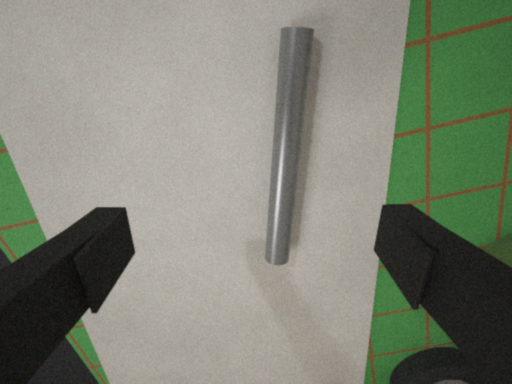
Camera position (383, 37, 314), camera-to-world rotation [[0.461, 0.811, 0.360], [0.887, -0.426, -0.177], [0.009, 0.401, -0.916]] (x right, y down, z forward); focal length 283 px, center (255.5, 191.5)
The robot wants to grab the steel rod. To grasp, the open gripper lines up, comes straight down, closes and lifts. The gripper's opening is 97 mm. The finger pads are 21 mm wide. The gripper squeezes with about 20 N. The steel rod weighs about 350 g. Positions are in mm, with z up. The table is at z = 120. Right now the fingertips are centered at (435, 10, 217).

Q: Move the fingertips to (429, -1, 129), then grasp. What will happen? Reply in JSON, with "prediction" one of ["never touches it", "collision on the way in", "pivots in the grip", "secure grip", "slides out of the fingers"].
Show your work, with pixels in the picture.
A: Open fingertips: (163, 161) and (306, 160)
Their height above the table: 9 mm
Way in: clear.
The fingers overlap it by 10 mm from their tips.
Width at the pads: 18 mm
Once gripped, the pads press on it head-on.
Weight: about 350 g
Center of mass: (285, 162), 1 mm horizontally from the middle of where it's gripped
The pads can hold that.
Answer: {"prediction": "secure grip"}

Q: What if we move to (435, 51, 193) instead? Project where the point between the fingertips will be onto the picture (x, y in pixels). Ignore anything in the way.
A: (334, 164)

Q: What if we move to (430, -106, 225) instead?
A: (13, 338)

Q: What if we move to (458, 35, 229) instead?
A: (342, 265)

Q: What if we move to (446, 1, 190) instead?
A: (248, 224)

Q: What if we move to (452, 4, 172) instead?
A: (259, 214)

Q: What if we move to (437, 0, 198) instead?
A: (236, 220)

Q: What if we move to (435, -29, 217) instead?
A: (171, 266)
